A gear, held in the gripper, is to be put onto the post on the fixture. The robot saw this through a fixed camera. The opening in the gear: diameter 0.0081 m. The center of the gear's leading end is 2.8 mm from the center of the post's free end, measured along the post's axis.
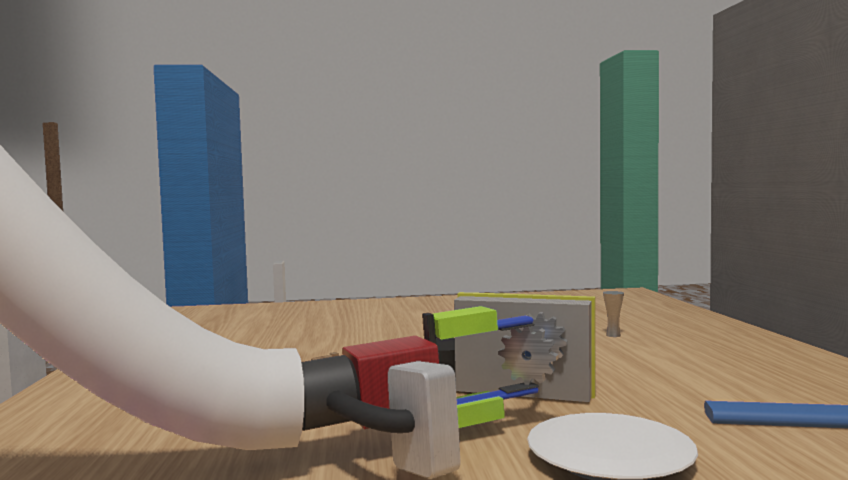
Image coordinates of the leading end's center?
(529, 353)

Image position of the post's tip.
(528, 353)

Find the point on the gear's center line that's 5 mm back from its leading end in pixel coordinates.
(527, 354)

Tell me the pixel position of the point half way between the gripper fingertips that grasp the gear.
(532, 353)

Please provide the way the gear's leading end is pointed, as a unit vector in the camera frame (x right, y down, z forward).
[0.44, -0.08, 0.90]

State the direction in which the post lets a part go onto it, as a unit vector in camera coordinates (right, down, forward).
[0.34, -0.08, 0.94]

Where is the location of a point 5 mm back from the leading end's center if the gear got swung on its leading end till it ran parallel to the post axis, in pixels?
(528, 355)

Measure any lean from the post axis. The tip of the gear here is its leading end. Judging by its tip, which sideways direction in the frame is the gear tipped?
Right

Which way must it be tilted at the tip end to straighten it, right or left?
left

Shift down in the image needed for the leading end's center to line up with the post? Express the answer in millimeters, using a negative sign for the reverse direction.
1

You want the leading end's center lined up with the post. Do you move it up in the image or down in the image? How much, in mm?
1 mm down
